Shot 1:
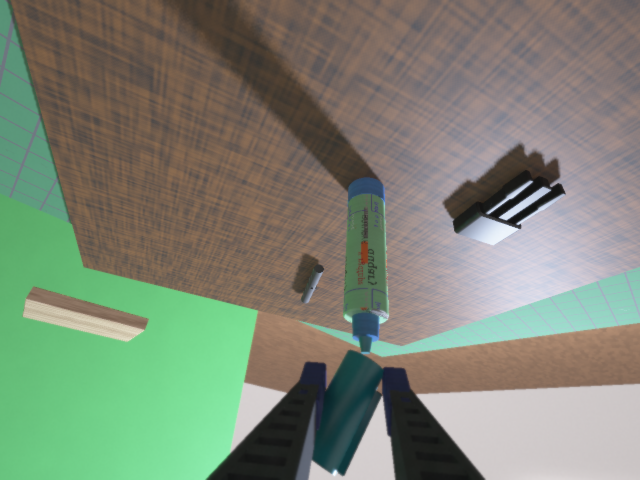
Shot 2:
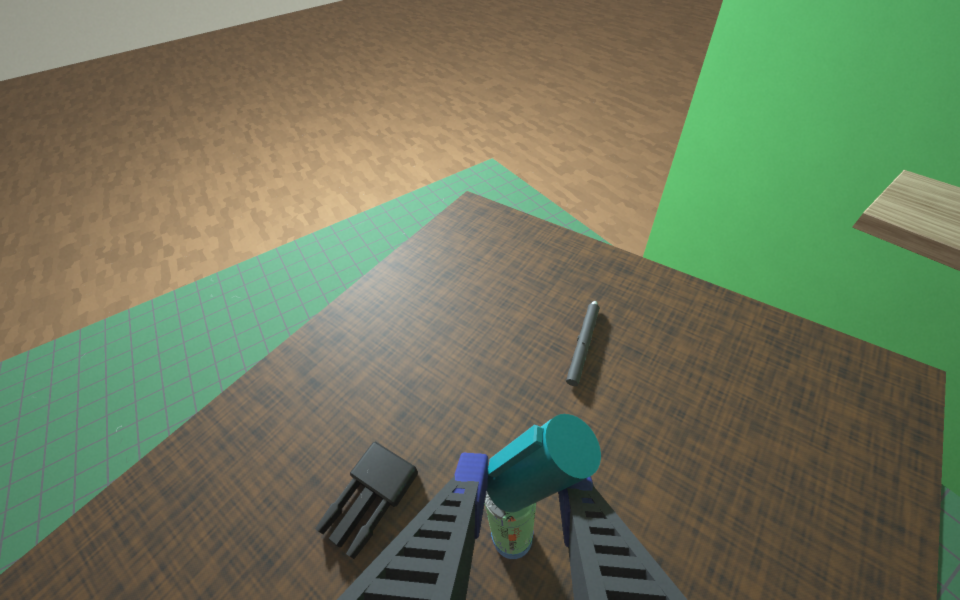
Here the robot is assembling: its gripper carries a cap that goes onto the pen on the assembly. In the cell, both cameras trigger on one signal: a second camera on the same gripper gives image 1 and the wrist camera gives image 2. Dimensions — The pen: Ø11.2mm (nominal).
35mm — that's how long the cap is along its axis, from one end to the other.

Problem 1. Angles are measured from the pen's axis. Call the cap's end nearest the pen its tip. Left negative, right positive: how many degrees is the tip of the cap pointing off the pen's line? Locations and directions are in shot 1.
27°

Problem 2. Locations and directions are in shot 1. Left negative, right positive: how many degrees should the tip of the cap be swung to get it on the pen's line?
-27°

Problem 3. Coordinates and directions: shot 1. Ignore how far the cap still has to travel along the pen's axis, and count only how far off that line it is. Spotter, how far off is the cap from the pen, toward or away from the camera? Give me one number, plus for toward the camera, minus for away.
+3 mm

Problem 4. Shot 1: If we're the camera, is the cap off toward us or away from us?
toward us
